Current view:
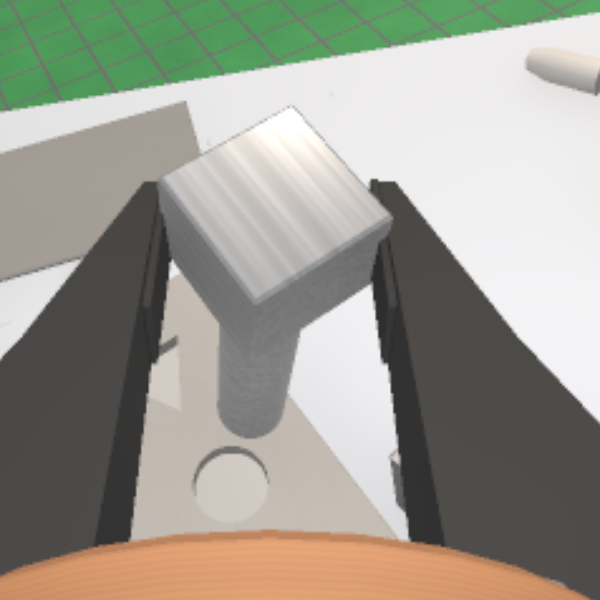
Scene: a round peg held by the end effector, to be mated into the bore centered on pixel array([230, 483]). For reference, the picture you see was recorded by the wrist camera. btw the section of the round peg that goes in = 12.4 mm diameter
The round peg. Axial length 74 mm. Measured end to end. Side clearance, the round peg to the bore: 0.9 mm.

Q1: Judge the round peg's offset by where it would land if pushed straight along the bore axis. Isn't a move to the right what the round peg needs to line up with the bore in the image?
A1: No
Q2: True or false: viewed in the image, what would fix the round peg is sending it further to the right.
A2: False
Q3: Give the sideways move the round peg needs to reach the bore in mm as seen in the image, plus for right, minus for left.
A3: -5.0 mm
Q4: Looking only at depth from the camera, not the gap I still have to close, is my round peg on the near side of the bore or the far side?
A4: It's on the far side.
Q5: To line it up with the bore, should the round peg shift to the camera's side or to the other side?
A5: the camera's side
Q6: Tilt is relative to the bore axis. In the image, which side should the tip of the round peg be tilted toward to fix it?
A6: Right
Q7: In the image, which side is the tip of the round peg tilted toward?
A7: Left
